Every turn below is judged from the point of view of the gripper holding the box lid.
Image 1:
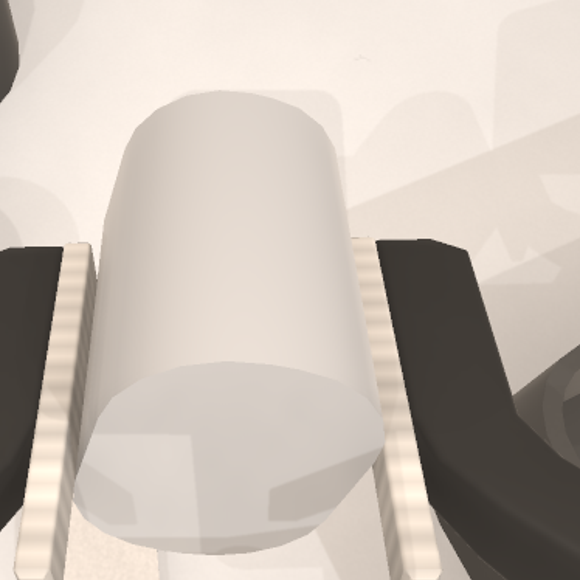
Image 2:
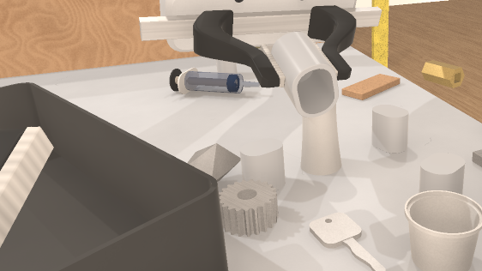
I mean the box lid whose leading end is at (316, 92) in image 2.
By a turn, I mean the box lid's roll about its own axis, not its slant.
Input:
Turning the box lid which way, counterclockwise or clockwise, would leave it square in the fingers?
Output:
Counterclockwise
